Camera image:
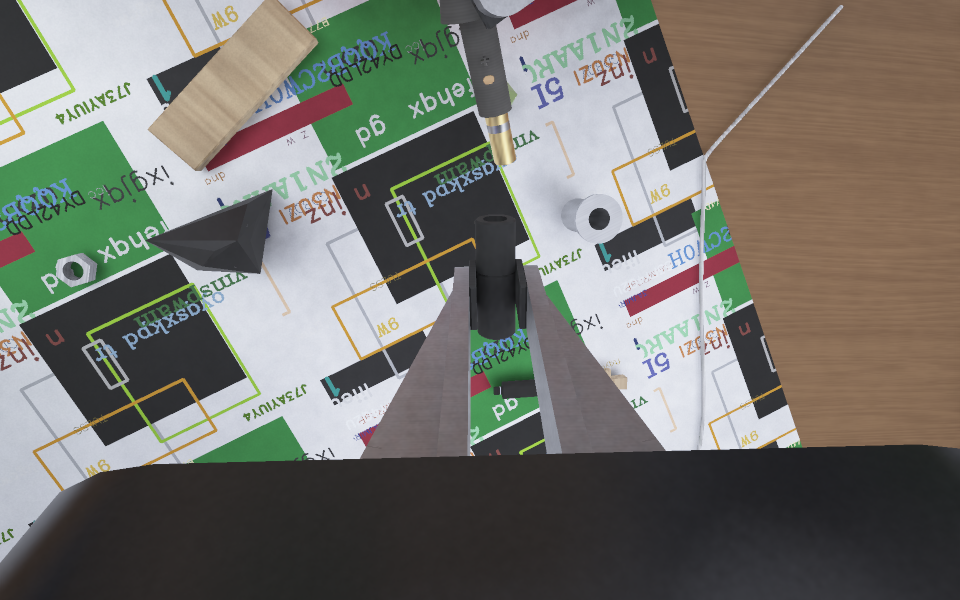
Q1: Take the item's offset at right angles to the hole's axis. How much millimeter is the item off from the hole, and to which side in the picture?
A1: 2.4 mm to the right
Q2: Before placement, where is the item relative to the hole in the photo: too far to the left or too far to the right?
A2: It's too far to the right.
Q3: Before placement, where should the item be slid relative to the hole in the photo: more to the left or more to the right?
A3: It should be slid more to the left.
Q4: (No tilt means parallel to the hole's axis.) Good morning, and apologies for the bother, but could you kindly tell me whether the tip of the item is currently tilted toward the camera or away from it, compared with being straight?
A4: Away
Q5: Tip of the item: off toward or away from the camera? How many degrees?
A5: Away, 14°
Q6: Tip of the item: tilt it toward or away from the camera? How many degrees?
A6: Toward, 14°
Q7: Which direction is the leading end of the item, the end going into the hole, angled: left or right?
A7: right
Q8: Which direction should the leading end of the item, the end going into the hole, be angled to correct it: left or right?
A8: left
